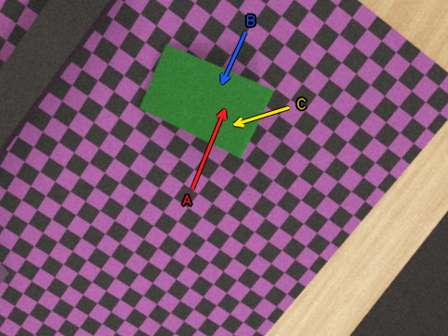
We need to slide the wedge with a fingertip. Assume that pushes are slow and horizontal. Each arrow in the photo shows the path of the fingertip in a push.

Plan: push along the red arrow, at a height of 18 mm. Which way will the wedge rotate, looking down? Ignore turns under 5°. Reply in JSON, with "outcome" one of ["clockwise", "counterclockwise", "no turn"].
{"outcome": "counterclockwise"}
